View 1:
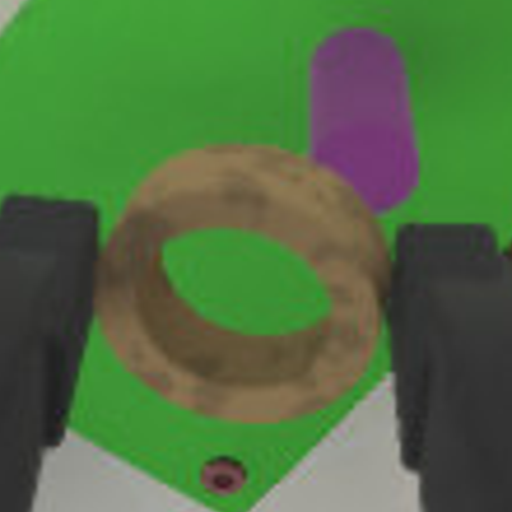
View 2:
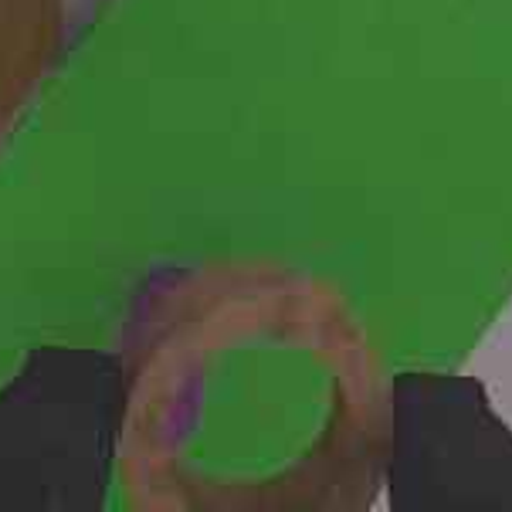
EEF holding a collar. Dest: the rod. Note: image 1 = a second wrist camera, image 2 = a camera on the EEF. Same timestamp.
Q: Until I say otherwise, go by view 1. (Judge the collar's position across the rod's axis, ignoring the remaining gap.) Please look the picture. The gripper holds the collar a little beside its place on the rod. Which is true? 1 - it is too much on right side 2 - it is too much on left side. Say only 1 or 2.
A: 2

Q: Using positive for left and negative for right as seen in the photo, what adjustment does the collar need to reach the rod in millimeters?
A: -8.9 mm

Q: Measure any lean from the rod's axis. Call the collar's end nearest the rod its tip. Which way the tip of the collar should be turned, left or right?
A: It should be turned to the left.

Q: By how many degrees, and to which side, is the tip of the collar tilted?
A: 10.0° to the right

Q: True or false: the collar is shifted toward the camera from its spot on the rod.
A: False

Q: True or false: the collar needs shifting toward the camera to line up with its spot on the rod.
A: True
